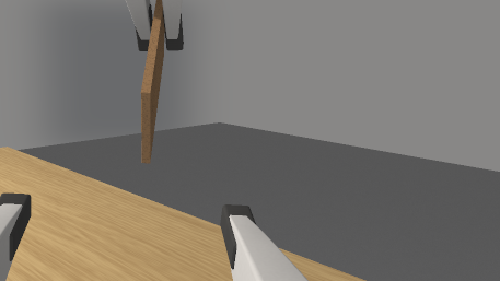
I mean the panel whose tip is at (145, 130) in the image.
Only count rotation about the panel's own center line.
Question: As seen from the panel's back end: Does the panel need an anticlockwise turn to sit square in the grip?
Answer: no

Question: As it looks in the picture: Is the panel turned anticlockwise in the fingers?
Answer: no
